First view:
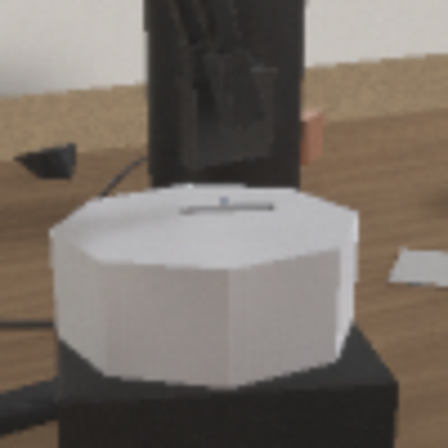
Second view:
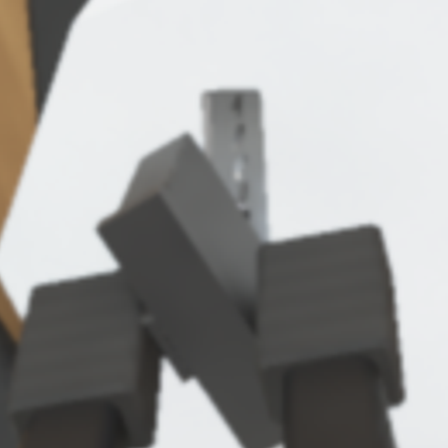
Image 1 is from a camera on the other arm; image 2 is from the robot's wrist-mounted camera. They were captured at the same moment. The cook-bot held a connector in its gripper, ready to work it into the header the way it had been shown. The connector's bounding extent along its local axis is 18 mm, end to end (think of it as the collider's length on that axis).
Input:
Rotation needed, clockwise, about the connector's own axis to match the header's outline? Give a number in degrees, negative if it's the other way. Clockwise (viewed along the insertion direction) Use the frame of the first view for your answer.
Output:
29
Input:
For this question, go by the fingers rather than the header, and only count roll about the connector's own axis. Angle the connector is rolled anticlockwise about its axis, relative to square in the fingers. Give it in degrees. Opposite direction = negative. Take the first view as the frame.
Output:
20
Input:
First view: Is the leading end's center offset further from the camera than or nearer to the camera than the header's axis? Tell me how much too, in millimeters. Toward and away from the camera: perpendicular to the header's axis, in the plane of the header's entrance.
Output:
nearer, 0.1 mm
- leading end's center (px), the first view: (227, 159)
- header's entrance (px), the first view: (227, 208)
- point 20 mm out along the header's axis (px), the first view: (227, 116)
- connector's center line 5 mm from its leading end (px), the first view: (227, 136)
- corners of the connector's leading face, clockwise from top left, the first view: (180, 164), (257, 150), (272, 154), (196, 168)
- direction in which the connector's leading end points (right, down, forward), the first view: [0.03, 0.90, 0.43]
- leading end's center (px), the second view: (227, 241)
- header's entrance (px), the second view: (237, 196)
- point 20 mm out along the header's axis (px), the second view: (216, 282)
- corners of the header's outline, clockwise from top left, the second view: (199, 89), (262, 87), (273, 301), (213, 302)
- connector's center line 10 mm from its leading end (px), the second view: (216, 286)
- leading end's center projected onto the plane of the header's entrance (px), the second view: (237, 197)
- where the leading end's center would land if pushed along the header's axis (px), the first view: (227, 208)
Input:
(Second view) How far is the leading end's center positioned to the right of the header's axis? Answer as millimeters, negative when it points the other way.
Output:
0.1
